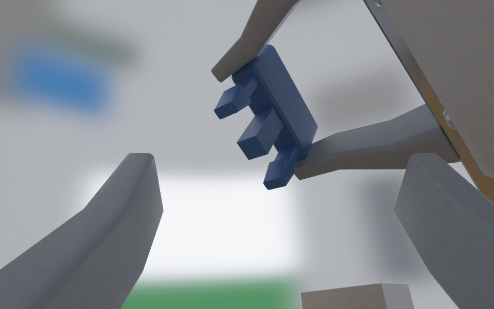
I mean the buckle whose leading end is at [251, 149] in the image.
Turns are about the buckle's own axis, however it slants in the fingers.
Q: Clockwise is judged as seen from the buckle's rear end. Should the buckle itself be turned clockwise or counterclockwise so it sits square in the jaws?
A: clockwise
